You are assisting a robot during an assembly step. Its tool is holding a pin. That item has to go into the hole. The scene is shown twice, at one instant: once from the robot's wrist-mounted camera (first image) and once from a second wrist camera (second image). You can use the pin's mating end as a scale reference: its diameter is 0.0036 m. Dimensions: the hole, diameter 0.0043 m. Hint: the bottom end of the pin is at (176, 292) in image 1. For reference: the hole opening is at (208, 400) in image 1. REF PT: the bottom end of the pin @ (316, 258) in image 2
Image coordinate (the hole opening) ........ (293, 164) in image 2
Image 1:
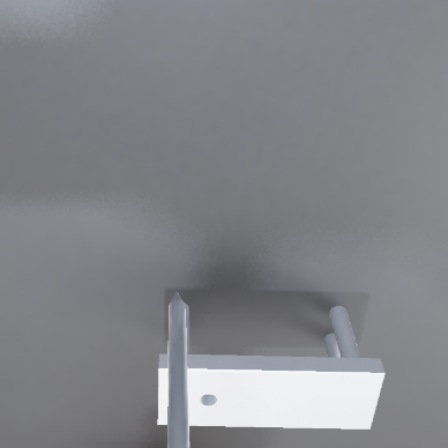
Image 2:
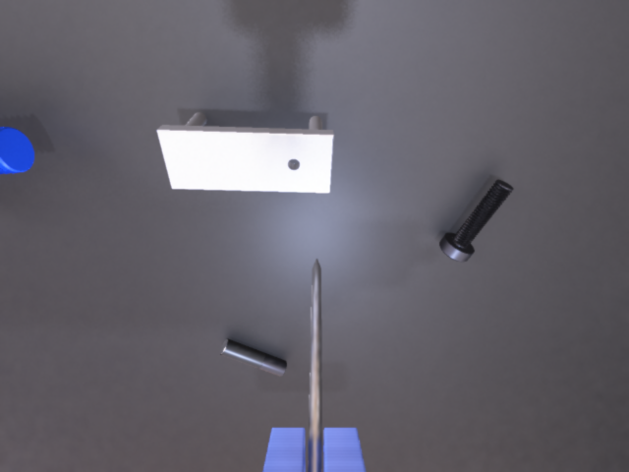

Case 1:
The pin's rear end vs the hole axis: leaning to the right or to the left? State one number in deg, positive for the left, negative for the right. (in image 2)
0
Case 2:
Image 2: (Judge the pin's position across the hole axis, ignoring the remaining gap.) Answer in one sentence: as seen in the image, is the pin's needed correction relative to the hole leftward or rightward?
Its needed correction is leftward.
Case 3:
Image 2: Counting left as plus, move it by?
9.5 mm
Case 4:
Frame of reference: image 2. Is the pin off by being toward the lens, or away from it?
Away from the lens, 38.4 mm.
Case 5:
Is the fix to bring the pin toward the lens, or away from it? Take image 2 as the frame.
Toward the lens, 38.4 mm.
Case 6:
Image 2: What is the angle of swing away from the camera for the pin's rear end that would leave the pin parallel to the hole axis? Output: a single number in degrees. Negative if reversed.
-7
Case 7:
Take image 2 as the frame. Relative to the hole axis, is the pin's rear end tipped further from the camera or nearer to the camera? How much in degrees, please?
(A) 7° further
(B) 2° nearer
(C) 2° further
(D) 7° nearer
A
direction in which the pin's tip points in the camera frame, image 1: [-0.01, -0.41, 0.91]
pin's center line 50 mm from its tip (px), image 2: (315, 387)
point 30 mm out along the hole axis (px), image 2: (288, 214)
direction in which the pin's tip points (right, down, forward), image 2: [0.01, -0.70, 0.71]
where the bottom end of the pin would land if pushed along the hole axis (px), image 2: (316, 253)
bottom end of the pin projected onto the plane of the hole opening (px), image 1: (177, 281)
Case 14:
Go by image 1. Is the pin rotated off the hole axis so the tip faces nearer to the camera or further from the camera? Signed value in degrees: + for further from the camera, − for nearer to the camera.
7
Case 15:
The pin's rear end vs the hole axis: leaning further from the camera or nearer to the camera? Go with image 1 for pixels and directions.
nearer
